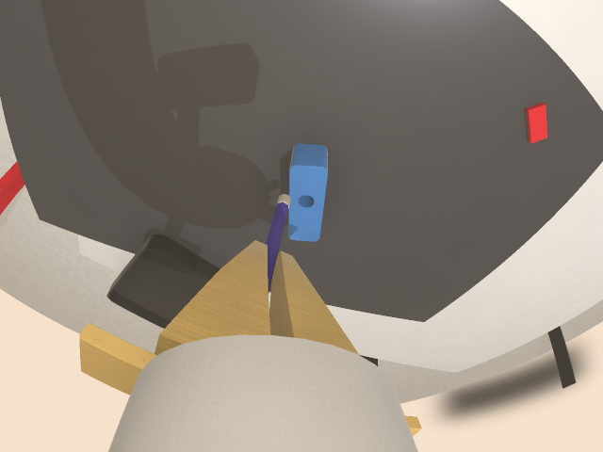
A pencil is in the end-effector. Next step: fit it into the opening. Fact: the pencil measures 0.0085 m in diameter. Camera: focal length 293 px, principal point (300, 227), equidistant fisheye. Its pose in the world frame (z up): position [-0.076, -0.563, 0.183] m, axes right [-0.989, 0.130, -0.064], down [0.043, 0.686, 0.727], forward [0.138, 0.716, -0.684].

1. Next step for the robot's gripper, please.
Swing the pencil's tail end 3° right and 4° away from the camera, pivoting on its leading end. Move the pencil 15 mm right and 5 mm away from the camera. Then guide it straight in.
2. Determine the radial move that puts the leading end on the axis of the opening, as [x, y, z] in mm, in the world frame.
[-13.5, 8.2, 0.0]
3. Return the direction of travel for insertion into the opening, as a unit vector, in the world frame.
[0.00, 0.00, -1.00]
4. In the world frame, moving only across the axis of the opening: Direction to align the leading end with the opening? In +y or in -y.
+y
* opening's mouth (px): (306, 201)
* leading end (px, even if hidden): (284, 198)
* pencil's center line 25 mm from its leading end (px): (278, 222)
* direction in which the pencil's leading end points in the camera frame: [0.12, -0.67, 0.73]
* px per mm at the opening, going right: 1.4
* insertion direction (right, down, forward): [0.06, -0.73, 0.68]
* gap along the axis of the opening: 5 mm
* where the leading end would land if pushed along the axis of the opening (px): (285, 193)
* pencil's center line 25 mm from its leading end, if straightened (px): (280, 224)
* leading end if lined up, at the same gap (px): (305, 205)
